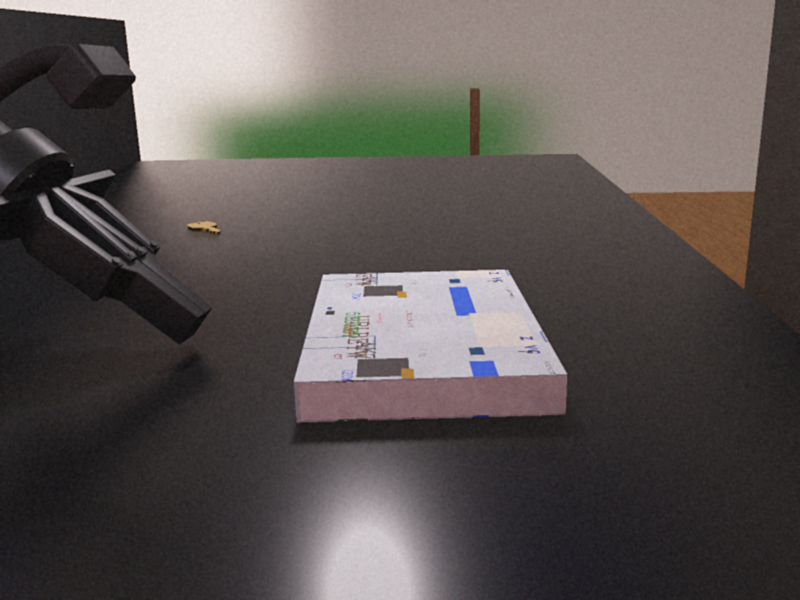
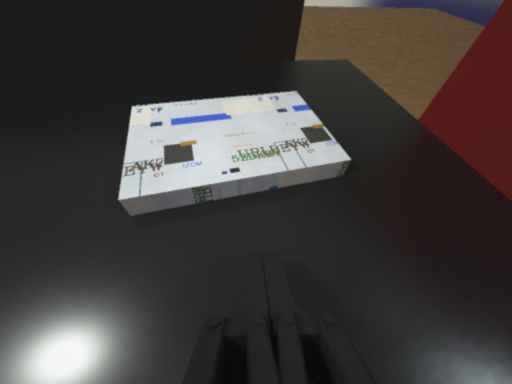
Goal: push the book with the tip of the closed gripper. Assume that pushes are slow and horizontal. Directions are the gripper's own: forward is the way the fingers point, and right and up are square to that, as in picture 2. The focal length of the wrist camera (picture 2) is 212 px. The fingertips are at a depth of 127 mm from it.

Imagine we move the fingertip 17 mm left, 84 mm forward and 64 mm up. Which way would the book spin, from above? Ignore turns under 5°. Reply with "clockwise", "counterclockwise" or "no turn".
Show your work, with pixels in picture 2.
The push goes from [260, 267] to [237, 151].
In picture 2, it goes mostly up.
The center of mass is at [232, 139].
The push's line passes through the center of mass.
Pushing up, through the center of mass, slides it with almost no turn.
Answer: no turn
